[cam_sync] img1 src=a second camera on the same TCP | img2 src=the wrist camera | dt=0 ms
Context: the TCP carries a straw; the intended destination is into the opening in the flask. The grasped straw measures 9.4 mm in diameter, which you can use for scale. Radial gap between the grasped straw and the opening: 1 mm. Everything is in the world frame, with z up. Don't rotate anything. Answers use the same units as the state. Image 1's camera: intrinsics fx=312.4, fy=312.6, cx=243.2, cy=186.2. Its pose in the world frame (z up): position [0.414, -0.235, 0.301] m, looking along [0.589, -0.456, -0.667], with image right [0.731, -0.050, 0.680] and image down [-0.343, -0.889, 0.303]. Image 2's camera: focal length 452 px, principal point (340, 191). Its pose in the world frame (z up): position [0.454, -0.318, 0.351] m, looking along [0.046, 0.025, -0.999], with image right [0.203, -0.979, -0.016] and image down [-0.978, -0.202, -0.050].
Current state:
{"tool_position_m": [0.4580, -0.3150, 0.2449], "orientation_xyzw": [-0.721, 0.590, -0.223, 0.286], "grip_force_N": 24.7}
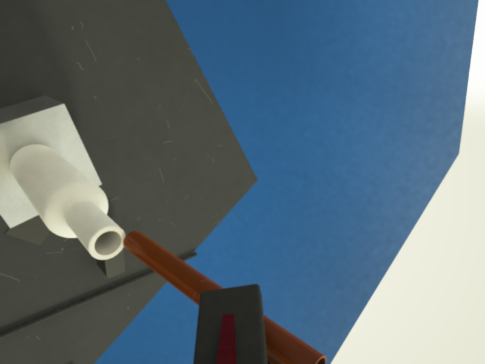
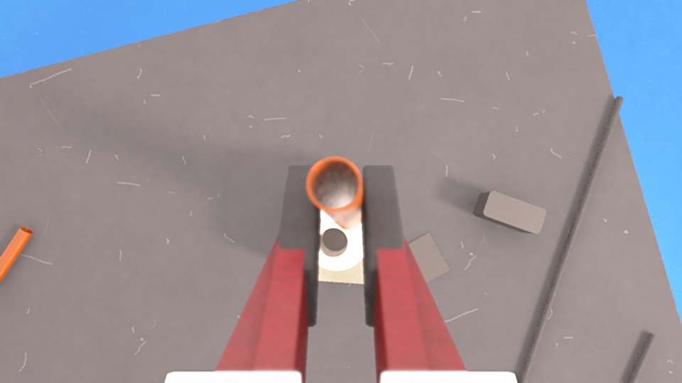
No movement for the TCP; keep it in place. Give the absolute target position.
[0.4580, -0.3150, 0.2449]
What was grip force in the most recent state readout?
24.7 N
